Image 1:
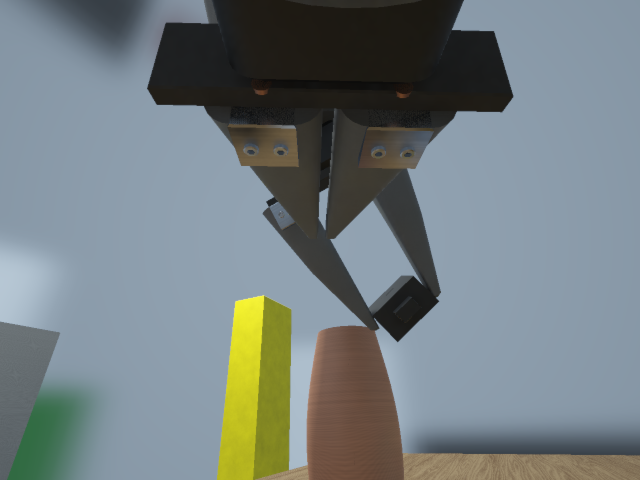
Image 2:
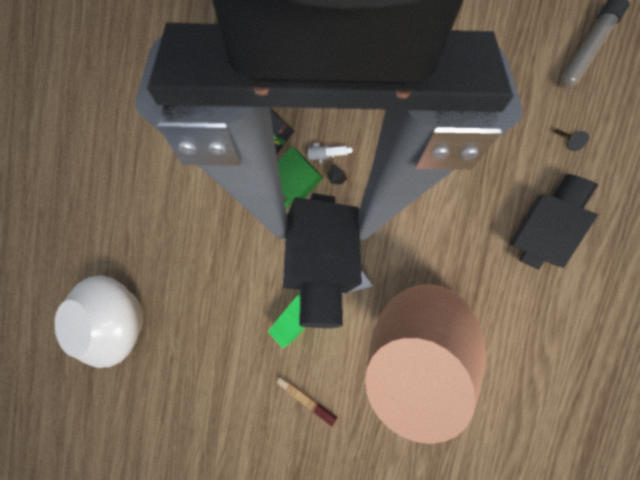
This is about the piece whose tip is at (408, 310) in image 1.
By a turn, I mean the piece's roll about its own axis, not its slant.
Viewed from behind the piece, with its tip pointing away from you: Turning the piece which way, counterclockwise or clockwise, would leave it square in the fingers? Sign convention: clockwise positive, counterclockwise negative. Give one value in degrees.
-15
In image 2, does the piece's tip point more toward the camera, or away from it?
away
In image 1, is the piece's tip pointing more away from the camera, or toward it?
toward
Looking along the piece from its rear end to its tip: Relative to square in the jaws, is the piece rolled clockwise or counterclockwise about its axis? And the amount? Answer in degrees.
clockwise, 15 degrees
